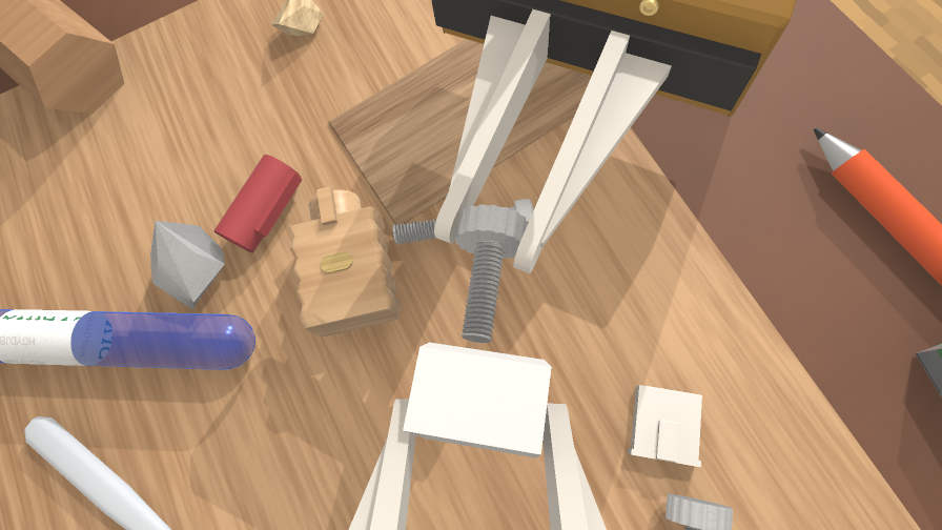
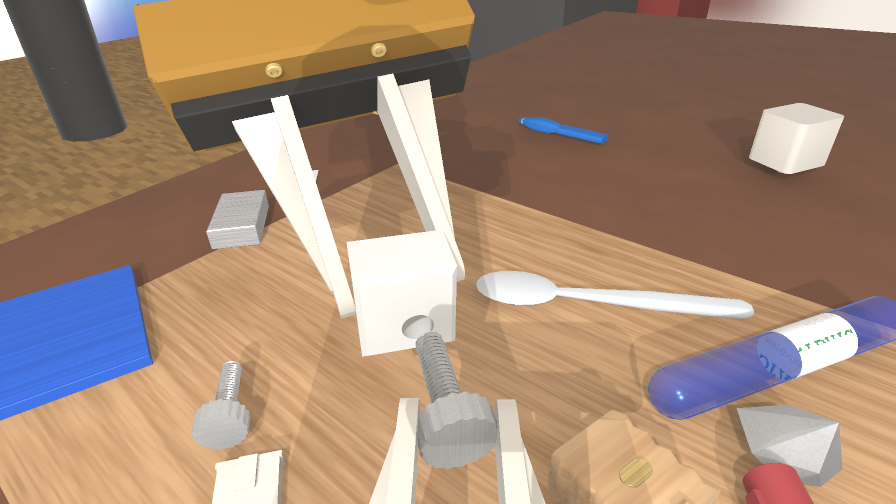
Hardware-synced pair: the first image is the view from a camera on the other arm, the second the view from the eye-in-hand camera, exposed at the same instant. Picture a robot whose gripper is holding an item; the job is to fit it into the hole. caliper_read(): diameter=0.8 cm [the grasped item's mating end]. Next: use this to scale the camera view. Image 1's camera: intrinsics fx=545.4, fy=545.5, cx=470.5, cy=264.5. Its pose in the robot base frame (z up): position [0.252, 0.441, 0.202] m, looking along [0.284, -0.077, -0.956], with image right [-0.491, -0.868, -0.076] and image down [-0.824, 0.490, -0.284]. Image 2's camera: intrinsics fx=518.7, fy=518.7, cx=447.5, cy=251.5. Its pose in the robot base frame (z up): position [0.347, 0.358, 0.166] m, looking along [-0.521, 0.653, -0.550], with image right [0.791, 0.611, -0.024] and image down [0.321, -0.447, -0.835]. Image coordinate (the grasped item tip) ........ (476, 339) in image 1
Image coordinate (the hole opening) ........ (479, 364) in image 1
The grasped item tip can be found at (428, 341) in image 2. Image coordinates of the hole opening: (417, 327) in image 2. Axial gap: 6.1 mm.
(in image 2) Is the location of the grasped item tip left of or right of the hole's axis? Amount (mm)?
right, 1.9 mm
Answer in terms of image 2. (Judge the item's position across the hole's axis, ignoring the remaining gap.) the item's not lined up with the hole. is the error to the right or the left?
to the right
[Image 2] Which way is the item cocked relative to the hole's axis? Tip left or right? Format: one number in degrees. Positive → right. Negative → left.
-1
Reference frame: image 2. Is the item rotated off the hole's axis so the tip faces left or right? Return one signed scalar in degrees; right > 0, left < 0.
-1
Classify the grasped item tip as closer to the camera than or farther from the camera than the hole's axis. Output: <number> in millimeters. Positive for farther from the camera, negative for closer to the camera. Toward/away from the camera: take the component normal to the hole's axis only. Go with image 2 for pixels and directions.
+0.3
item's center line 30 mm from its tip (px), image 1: (492, 230)
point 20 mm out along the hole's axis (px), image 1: (492, 287)
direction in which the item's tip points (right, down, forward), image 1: [-0.15, 0.93, -0.34]
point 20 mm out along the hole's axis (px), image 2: (432, 381)
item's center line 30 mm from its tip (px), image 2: (457, 433)
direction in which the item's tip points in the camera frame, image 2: [-0.25, -0.59, 0.77]
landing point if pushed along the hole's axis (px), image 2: (424, 326)
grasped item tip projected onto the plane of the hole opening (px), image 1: (472, 363)
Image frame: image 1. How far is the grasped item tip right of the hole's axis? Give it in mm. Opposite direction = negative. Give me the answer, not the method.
-1.9
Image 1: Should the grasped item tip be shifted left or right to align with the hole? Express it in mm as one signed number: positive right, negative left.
+1.9
